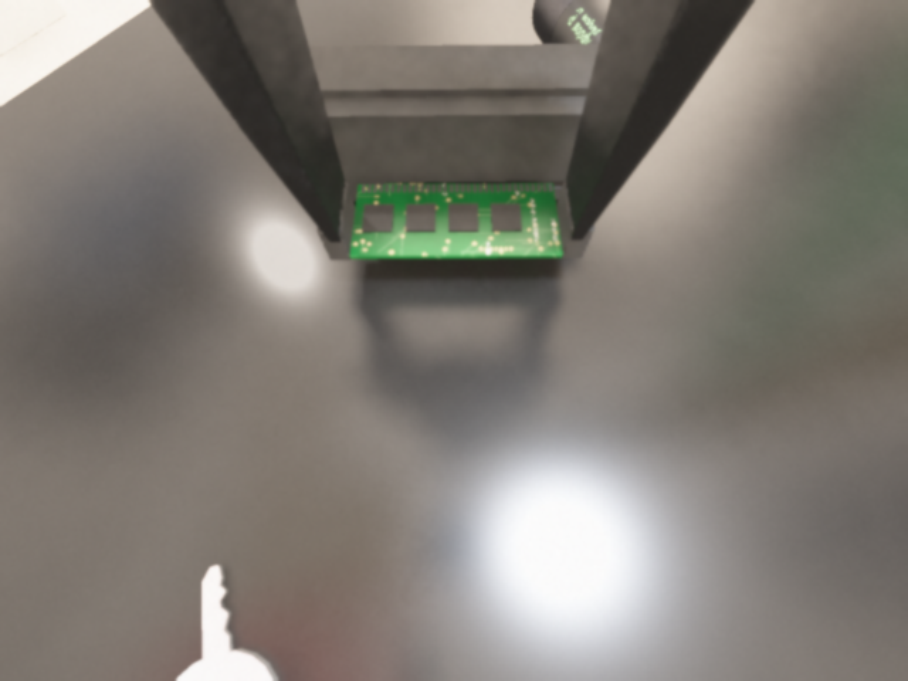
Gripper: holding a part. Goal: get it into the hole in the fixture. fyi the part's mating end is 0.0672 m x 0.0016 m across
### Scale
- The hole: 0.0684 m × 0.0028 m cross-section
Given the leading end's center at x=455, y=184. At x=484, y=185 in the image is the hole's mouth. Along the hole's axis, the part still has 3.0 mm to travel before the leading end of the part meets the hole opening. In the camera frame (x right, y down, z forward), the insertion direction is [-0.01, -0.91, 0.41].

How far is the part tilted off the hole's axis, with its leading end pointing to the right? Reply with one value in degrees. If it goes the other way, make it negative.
0
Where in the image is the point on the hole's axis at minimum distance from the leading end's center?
x=484, y=191
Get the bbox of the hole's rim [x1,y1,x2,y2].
[388, 181, 580, 189]
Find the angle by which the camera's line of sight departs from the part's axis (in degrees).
45 degrees
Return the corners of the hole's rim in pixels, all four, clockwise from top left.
x=388, y=183, x=580, y=181, x=578, y=187, x=389, y=189
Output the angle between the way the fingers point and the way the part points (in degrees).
90 degrees
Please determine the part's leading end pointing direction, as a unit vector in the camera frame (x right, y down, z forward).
[-0.01, -0.91, 0.41]
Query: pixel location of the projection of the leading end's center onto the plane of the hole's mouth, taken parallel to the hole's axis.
x=455, y=178
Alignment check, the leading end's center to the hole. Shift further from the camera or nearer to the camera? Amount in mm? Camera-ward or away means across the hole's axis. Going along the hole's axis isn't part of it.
Further, 4 mm
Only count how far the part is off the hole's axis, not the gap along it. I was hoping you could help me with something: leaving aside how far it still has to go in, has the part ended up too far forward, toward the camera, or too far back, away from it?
forward
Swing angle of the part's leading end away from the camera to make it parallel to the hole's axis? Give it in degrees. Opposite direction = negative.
0
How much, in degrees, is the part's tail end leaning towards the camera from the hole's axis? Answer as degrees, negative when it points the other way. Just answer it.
0
